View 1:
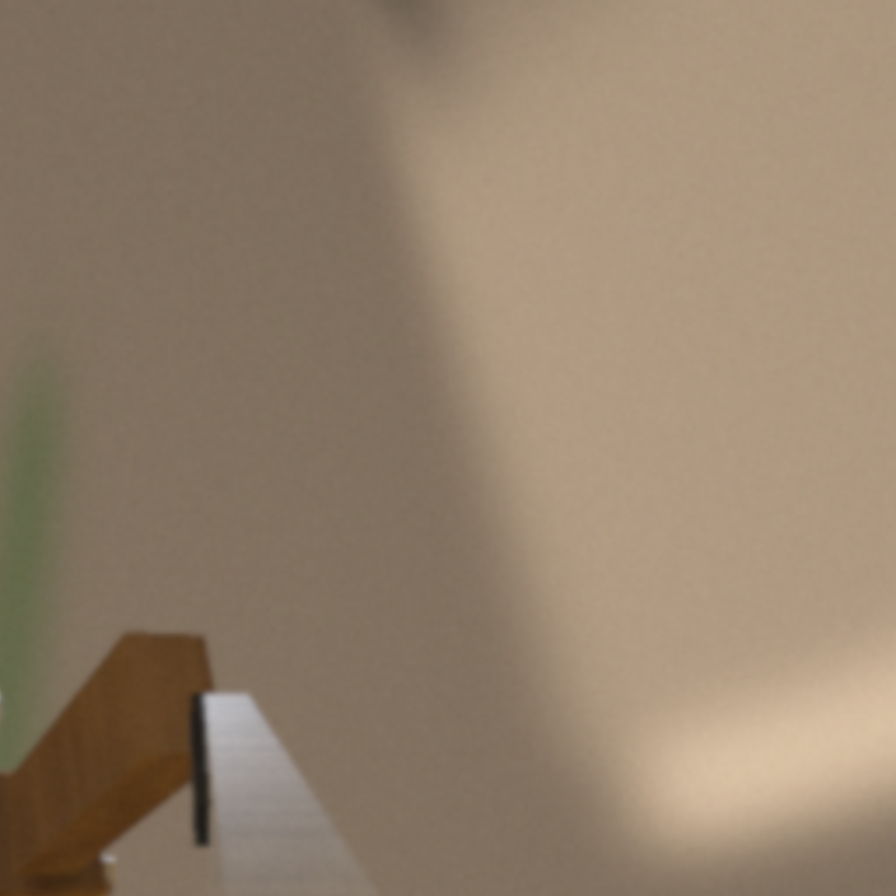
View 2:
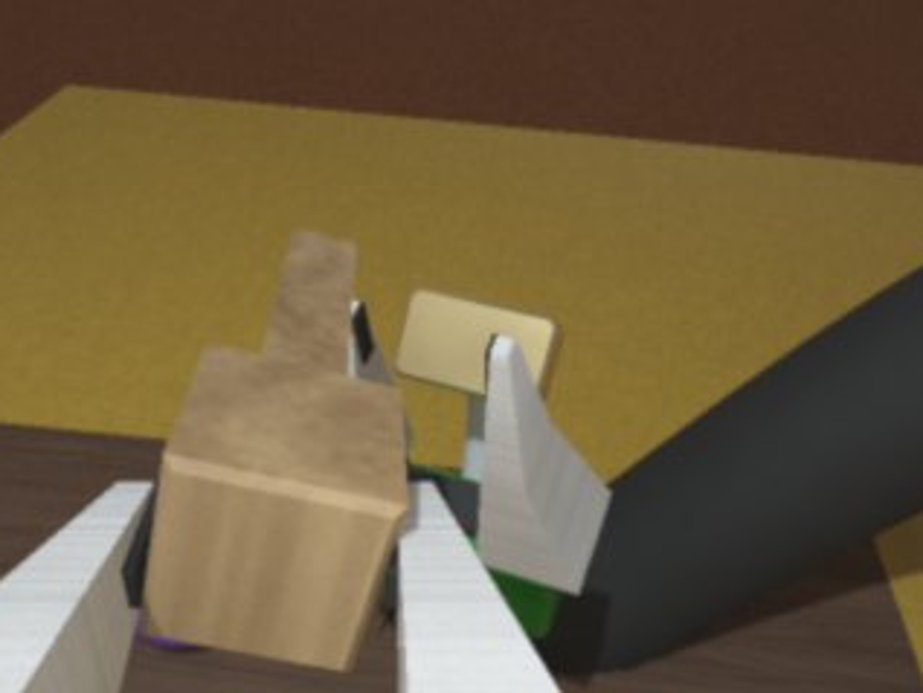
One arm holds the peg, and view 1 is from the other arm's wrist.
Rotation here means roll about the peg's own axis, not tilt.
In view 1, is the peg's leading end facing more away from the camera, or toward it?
toward

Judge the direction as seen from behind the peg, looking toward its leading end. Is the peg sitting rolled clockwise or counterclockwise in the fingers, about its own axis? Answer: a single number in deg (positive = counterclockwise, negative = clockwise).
-15

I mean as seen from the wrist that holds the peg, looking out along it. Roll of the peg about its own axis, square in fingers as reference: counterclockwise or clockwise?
clockwise

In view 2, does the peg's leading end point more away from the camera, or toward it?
away
